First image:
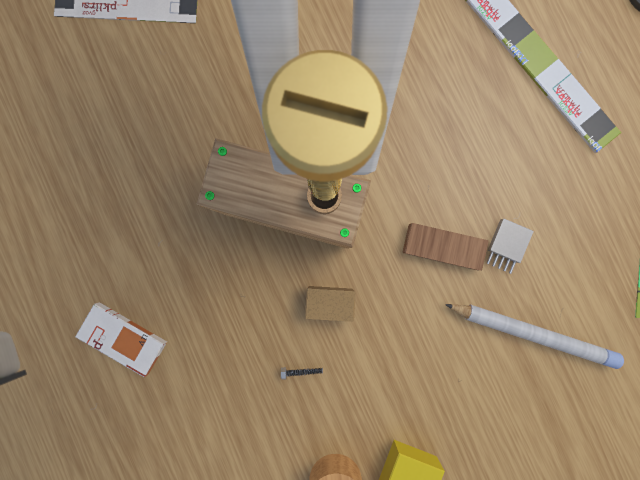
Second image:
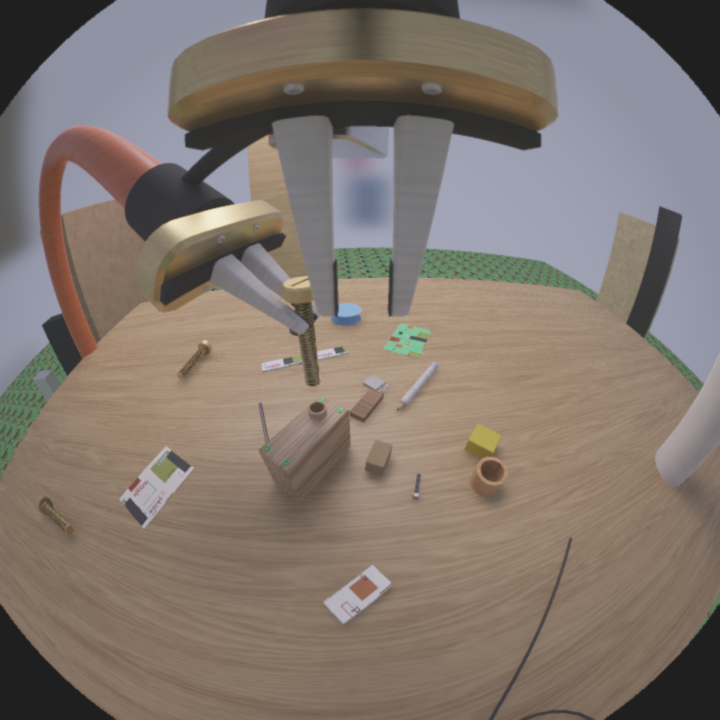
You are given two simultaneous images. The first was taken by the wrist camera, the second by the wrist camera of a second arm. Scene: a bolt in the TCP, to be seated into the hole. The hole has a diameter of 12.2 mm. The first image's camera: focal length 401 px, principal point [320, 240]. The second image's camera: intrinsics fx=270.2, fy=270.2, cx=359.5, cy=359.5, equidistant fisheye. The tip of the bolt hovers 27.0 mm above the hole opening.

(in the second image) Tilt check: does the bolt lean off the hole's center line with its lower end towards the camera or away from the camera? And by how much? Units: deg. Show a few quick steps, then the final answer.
If it were straight, the bolt would be seen about 50° from end-on
It's seen about 50° from end-on
Its rear end leans 50 - 50 = 0°
So: 0°

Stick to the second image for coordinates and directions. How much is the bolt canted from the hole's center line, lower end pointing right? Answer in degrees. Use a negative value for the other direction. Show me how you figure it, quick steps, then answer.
Lower end at [313, 382]
50 mm back along its center line: [305, 323]
If it were straight, that would be at [305, 323]
The difference has a component of 0.5 px left
At about 1.55 px/mm, that's 0.5 / 1.55 = 0.3 mm
Its rear end leans asin(0.3 / 50) = 0° that way
So: 0
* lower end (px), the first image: [324, 185]
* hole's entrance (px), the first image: [324, 195]
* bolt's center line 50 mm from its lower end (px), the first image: [324, 149]
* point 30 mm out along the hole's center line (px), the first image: [324, 183]
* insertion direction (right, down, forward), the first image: [0.01, 0.03, 1.00]
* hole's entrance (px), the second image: [317, 407]
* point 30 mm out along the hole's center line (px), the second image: [312, 379]
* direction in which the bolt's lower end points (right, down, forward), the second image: [0.01, 0.81, 0.59]
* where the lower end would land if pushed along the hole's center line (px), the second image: [317, 407]
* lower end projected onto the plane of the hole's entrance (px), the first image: [324, 195]

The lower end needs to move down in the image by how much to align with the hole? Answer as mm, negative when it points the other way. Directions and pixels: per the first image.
0.0

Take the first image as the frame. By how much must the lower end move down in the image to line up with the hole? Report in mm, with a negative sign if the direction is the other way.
0.0
